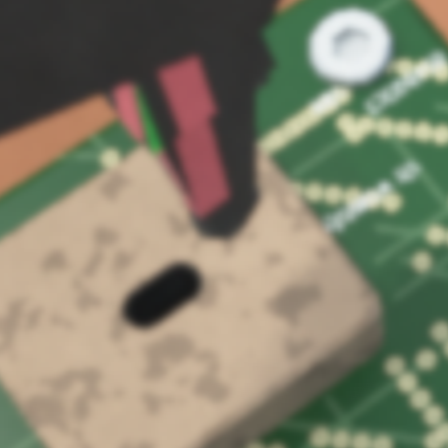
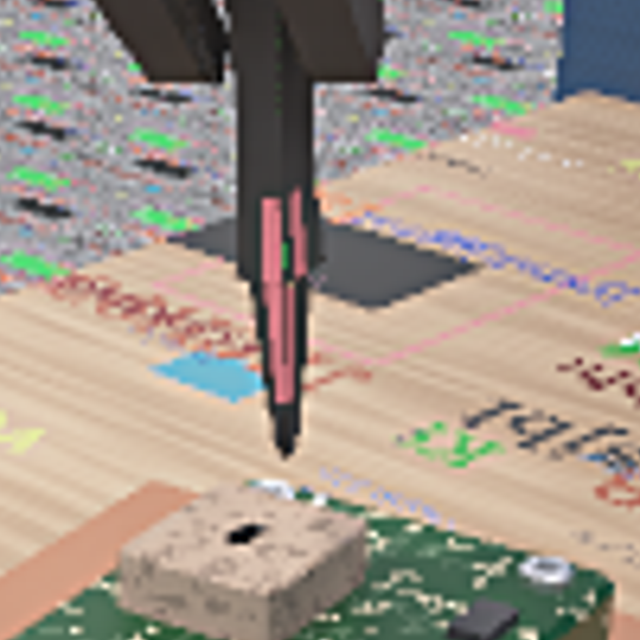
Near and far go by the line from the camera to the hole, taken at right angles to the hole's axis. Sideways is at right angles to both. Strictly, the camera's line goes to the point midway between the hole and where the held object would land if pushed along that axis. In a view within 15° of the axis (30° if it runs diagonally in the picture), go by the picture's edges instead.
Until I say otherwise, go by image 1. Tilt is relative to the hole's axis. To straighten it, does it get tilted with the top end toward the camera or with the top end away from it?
Top toward
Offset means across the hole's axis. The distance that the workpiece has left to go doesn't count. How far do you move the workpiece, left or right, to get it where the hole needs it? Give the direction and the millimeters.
5 mm left
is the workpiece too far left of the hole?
no
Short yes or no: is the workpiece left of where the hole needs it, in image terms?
No
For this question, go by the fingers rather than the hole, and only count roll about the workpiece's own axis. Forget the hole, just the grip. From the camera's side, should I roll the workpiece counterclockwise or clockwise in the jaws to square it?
counterclockwise
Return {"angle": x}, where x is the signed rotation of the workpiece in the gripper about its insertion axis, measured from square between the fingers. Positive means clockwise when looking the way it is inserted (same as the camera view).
{"angle": 12}
